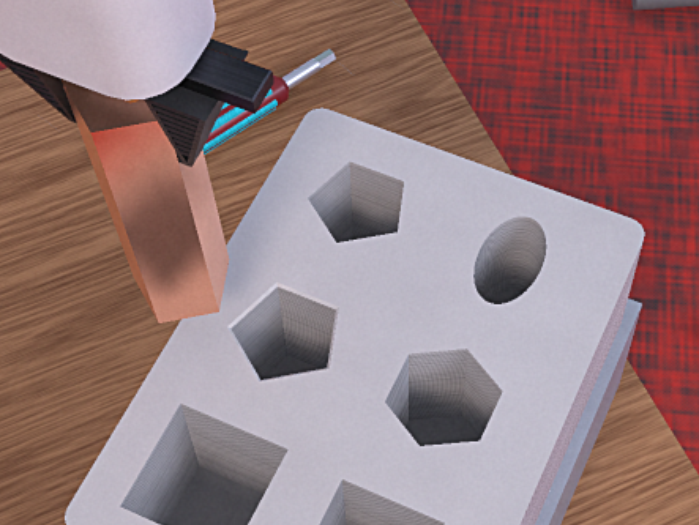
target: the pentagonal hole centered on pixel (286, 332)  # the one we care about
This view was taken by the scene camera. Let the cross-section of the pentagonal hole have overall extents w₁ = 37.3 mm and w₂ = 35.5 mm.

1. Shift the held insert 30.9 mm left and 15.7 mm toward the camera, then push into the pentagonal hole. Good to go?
Not yet. That move goes the wrong way. Move the held insert 30.9 mm right and 15.7 mm toward the camera. Then slide it straight in.
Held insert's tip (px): (183, 281)
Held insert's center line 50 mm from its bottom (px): (159, 203)
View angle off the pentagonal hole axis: 29°
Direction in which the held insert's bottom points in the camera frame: [0.04, 0.49, 0.87]
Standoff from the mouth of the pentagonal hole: 20.7 mm
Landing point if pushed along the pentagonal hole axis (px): (191, 311)
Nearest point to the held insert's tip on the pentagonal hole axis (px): (281, 302)
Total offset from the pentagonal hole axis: 34.7 mm
